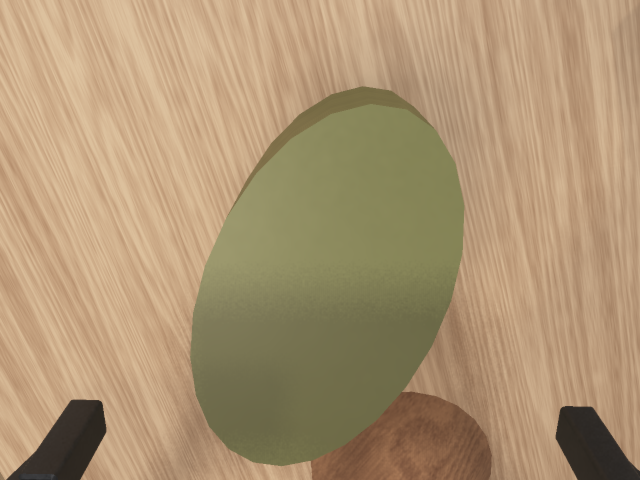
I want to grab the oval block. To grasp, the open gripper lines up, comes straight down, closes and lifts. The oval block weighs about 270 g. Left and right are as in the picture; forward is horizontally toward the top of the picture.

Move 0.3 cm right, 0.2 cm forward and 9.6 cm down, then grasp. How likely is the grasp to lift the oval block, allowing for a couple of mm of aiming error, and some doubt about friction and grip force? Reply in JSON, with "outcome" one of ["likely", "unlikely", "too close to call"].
{"outcome": "too close to call"}
